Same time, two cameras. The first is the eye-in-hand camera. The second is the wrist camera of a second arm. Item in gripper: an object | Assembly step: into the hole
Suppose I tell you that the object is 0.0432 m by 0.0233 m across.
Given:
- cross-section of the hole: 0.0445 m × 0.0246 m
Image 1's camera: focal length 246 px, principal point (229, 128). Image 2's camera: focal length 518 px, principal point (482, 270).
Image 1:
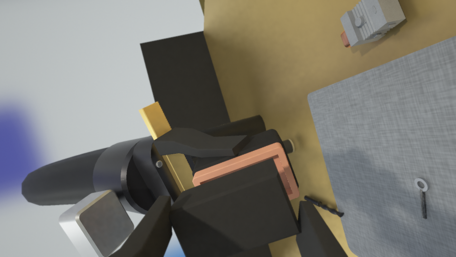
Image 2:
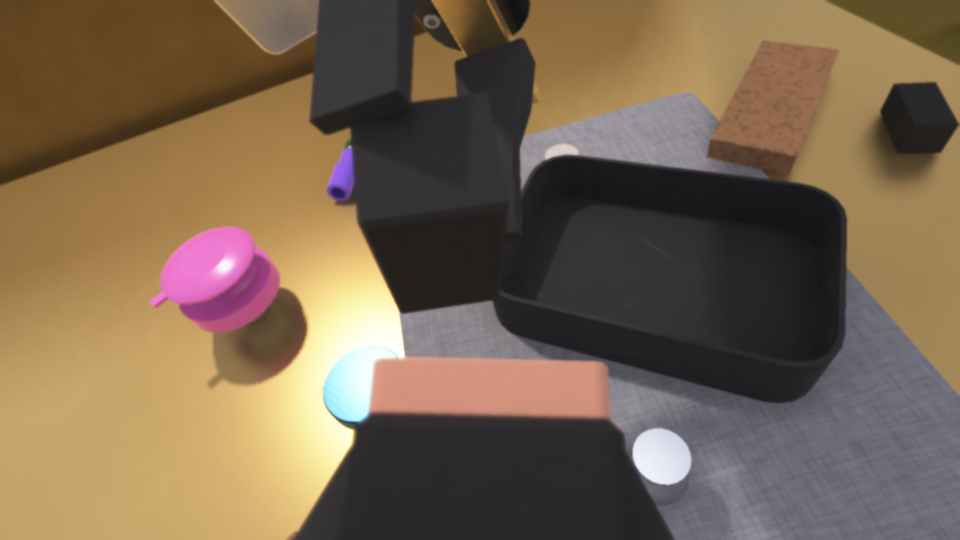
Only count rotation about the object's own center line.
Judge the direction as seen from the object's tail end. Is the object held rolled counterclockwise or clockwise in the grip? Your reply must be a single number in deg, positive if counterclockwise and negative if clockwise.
24
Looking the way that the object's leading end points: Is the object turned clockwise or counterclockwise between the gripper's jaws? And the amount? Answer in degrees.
24° counterclockwise
